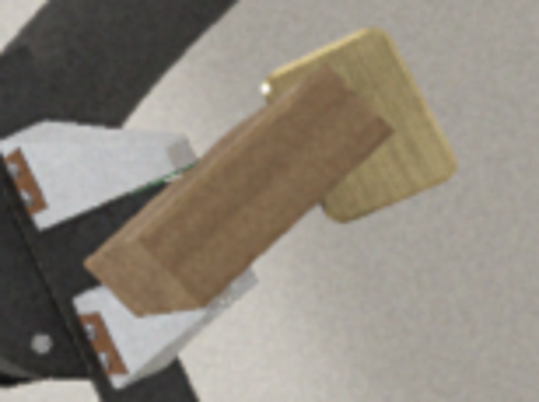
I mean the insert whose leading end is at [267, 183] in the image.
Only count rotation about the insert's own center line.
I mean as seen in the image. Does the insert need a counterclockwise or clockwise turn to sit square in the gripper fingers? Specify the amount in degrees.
clockwise, 18°
